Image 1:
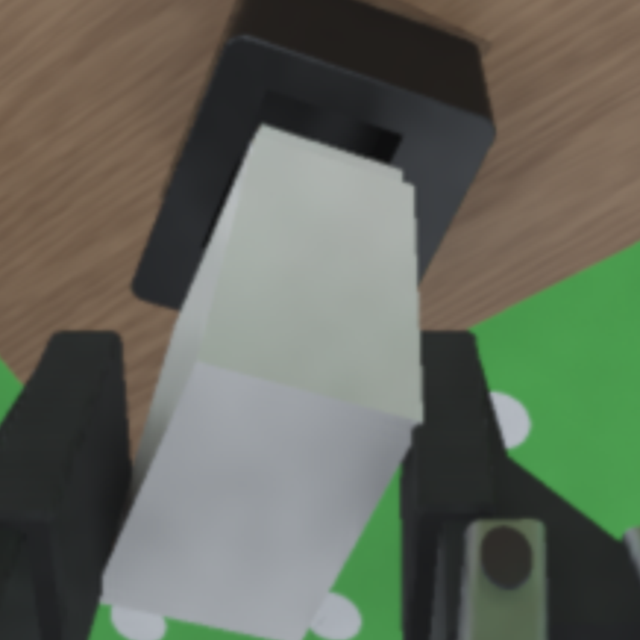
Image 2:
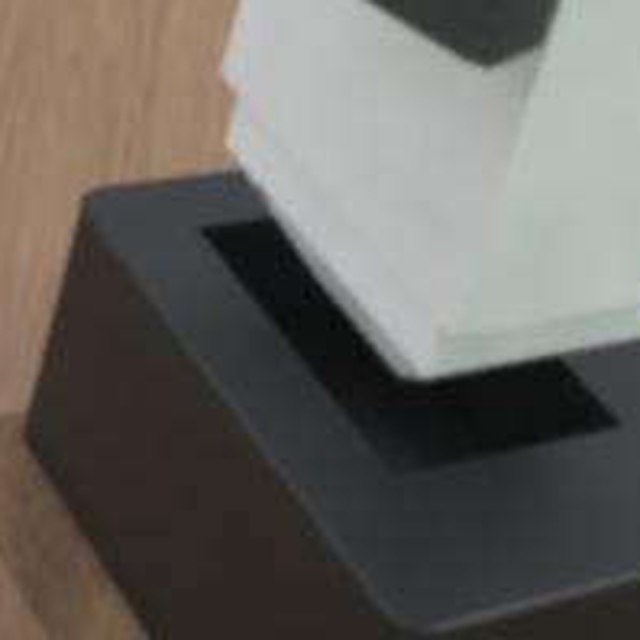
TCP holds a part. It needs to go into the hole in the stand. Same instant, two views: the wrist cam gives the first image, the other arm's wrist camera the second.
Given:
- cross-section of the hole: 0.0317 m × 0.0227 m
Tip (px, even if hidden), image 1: (301, 191)
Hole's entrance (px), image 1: (300, 192)
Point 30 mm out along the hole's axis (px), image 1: (275, 357)
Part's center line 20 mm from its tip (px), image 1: (286, 292)
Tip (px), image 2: (403, 319)
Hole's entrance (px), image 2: (404, 324)
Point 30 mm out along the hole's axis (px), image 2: (504, 7)
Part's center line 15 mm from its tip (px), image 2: (452, 166)
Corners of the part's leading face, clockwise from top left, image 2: (320, 281), (406, 267), (488, 359), (400, 376)
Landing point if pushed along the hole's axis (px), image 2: (403, 321)
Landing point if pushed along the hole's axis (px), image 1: (301, 191)
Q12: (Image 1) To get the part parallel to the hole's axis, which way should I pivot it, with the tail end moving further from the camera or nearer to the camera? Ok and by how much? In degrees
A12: 0.2° nearer
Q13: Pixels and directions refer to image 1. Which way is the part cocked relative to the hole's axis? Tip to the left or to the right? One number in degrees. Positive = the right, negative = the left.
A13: 0.1
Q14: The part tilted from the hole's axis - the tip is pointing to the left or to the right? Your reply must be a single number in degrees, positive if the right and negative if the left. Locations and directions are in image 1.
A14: 0.1
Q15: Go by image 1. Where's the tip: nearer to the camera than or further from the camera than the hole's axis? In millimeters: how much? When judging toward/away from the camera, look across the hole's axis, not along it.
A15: 0.3 mm nearer
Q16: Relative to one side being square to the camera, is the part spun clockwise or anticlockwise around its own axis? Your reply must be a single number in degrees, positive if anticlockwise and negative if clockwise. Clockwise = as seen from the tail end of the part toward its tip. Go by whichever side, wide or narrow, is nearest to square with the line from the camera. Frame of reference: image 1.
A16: -13.1
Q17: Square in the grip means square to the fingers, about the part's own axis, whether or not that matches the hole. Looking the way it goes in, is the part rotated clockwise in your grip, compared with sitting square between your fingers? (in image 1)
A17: Yes
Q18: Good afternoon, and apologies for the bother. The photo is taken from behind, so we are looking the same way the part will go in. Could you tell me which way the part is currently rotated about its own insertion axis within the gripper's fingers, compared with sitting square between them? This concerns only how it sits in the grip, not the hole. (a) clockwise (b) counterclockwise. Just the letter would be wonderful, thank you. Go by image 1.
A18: a
